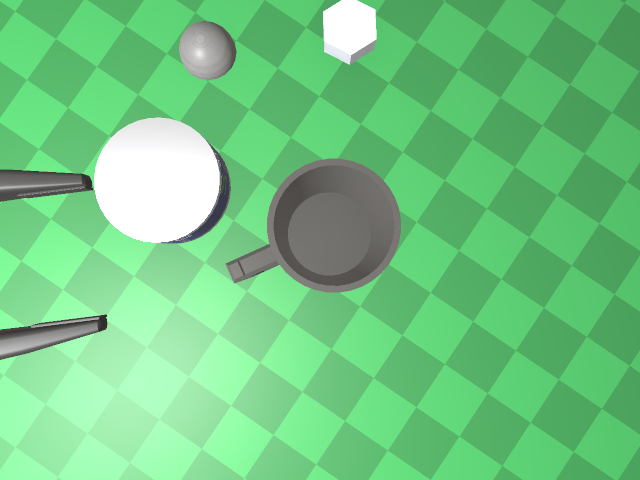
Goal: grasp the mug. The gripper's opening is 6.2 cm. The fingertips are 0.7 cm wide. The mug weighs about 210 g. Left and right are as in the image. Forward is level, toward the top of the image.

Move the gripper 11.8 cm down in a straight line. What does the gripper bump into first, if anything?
The can
